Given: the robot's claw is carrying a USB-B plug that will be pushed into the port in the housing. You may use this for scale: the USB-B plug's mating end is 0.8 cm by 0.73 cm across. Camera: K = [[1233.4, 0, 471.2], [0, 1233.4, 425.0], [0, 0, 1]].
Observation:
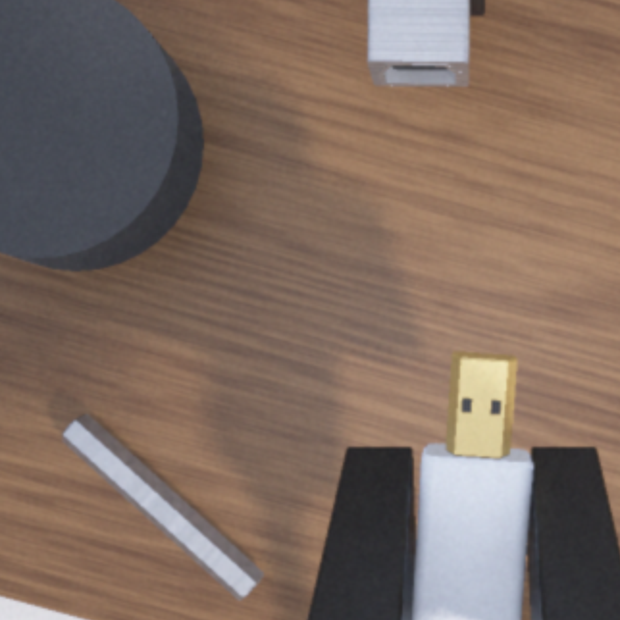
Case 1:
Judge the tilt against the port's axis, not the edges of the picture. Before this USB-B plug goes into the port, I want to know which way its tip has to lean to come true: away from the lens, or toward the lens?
Away from the lens

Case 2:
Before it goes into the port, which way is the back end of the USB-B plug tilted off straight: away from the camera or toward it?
The back end is tilted 8° away from the camera.

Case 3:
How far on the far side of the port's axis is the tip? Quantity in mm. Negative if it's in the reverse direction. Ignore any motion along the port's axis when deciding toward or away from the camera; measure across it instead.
7

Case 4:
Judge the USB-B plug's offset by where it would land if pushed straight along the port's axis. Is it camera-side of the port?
No.

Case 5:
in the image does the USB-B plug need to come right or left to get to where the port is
left

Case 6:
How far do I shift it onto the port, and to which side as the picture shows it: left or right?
8 mm to the left

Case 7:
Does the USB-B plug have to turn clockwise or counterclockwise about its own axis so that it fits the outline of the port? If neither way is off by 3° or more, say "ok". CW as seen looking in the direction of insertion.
ok

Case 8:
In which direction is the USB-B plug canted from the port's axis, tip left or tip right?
right

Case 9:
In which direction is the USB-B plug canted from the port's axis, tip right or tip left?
right

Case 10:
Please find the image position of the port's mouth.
x=419, y=74

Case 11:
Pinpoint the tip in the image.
x=484, y=355

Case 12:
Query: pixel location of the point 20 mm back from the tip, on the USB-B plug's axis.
x=473, y=515

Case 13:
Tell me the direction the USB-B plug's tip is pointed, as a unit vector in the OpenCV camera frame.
[0.07, -0.99, -0.16]

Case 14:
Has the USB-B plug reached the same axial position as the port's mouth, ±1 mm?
no

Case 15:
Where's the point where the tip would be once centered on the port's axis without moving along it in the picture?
x=416, y=352

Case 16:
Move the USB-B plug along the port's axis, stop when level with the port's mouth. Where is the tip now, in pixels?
x=487, y=90

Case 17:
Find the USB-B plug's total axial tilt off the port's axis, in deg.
9°
